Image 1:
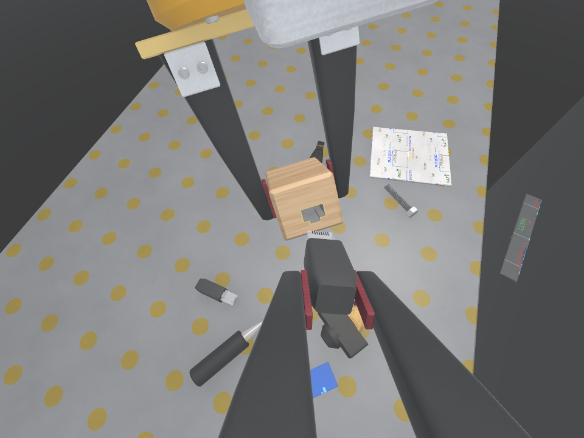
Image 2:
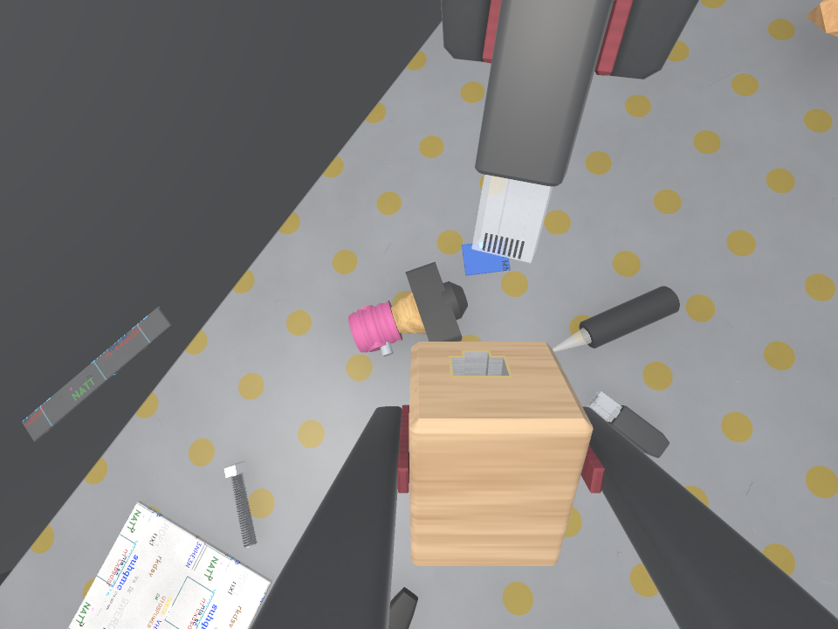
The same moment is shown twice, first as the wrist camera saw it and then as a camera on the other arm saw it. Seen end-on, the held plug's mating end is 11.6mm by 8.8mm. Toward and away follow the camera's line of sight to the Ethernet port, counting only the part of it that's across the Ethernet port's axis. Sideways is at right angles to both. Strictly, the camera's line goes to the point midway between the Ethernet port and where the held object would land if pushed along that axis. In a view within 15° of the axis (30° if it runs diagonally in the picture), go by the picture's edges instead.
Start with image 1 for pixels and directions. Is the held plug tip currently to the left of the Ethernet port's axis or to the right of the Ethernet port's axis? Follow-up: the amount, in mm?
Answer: Left, 3.2 mm
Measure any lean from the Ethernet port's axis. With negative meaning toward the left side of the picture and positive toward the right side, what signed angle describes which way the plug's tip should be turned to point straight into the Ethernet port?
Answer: -5°
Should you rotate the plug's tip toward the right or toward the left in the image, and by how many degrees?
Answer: Toward the left, 5°
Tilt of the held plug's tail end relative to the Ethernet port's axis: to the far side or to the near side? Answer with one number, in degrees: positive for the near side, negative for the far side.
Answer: 4
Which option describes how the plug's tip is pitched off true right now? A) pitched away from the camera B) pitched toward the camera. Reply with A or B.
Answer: A
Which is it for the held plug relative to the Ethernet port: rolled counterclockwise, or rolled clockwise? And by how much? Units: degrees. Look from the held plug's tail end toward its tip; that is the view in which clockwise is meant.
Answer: Clockwise, 22°
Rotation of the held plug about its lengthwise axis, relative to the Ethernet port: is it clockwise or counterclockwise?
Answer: Clockwise
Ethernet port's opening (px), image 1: (313, 213)
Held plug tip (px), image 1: (318, 237)
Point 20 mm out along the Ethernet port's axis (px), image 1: (321, 228)
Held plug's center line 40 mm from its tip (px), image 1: (332, 288)
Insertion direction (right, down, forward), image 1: [-0.13, -0.38, 0.91]
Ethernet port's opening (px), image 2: (479, 366)
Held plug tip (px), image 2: (504, 251)
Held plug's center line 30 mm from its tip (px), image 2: (542, 76)
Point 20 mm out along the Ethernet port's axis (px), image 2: (485, 285)
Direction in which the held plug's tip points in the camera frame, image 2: [-0.09, 0.85, 0.53]
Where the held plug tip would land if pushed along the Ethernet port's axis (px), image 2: (492, 364)
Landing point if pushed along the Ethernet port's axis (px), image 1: (308, 215)
